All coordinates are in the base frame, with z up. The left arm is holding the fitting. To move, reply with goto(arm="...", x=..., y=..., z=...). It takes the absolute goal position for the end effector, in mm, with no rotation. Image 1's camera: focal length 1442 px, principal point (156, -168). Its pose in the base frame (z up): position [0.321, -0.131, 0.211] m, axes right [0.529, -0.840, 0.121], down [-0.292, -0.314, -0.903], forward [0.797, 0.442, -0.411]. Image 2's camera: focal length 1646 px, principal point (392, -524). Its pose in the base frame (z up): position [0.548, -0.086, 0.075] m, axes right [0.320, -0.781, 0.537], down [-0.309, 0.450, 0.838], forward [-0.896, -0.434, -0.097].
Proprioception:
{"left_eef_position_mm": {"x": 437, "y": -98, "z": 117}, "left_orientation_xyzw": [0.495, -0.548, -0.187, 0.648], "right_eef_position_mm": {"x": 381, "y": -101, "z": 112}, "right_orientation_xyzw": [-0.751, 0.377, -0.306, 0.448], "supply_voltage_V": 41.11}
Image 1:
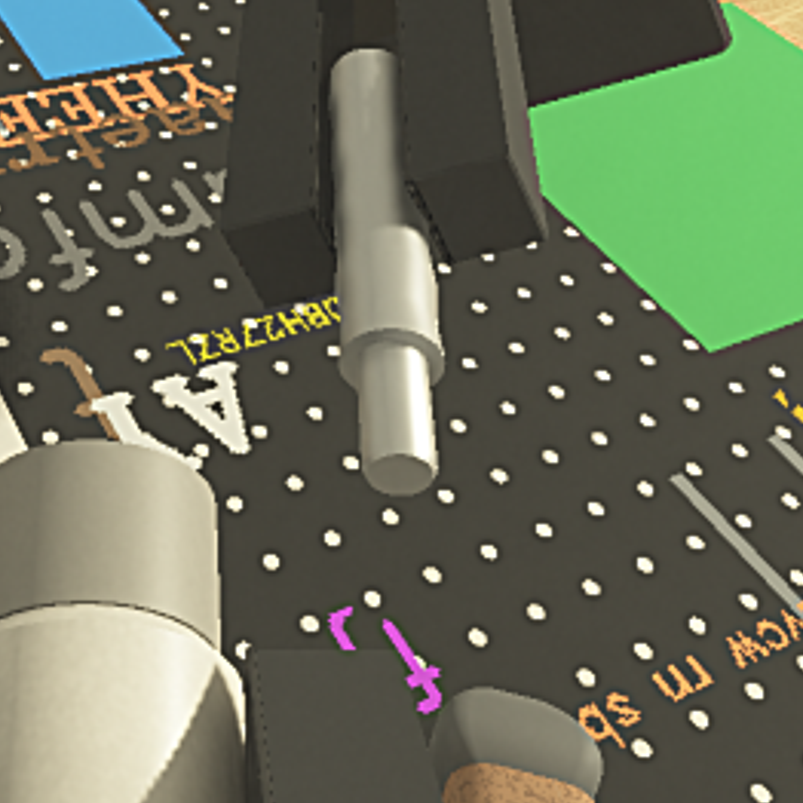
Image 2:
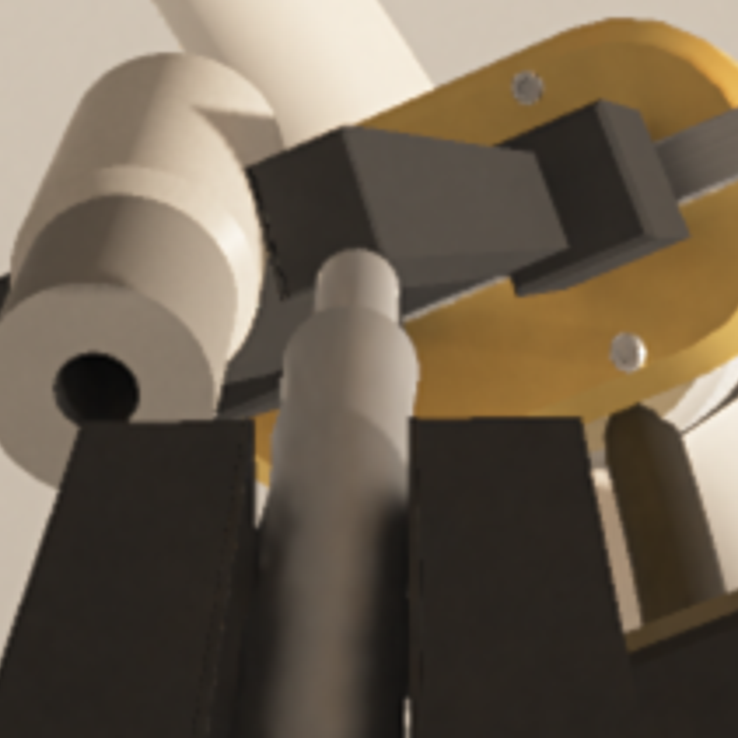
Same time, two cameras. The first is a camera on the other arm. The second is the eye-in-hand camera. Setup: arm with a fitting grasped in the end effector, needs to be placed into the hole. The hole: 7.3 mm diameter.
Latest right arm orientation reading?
[-0.751, 0.377, -0.306, 0.448]
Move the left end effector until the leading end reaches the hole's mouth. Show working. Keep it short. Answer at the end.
Now at {"x": 437, "y": -98, "z": 117}
Move by {"x": -17, "y": 19, "z": -2}
x: 437 - 17 = 420
y: -98 + 19 = -79
z: 117 - 2 = 115
=> goto(arm="left", x=420, y=-79, z=115)
